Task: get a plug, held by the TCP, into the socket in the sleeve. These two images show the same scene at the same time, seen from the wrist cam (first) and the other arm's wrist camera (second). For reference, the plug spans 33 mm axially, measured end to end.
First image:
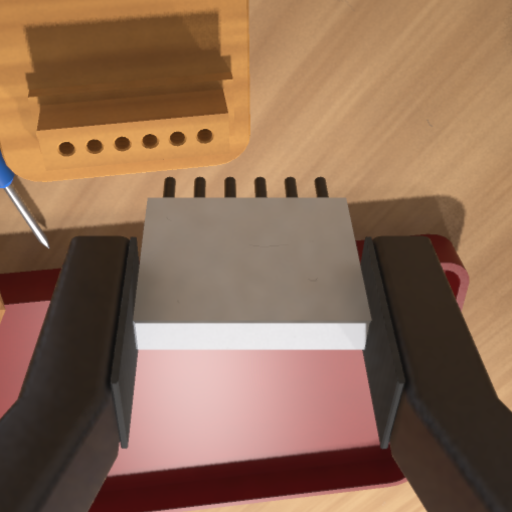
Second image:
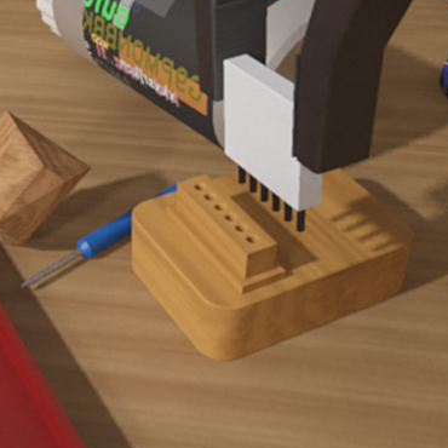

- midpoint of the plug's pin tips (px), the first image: (245, 181)
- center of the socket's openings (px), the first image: (136, 142)
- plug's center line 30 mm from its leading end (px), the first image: (251, 321)
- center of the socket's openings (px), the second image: (225, 211)
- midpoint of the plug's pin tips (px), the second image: (270, 205)
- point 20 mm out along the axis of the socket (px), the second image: (230, 148)
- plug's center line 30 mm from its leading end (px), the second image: (272, 91)
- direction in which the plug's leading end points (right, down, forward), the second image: [0.07, 0.83, 0.55]
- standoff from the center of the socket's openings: 14.4 mm
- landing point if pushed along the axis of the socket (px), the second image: (264, 251)
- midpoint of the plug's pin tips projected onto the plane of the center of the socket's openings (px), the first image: (234, 133)
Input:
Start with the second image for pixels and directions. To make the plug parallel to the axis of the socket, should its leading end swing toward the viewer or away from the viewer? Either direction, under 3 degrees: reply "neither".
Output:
away
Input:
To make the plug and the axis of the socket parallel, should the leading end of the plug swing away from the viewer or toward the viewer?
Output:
away
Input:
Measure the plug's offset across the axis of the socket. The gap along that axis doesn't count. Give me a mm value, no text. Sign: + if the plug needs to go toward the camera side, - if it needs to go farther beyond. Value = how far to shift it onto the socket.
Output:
-14.5
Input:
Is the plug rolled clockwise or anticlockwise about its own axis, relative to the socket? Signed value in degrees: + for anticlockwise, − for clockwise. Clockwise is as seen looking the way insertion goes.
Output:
-2
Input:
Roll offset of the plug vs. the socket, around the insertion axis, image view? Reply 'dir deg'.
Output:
cw 2
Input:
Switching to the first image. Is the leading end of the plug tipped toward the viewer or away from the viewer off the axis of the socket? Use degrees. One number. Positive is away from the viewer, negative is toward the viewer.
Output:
-1
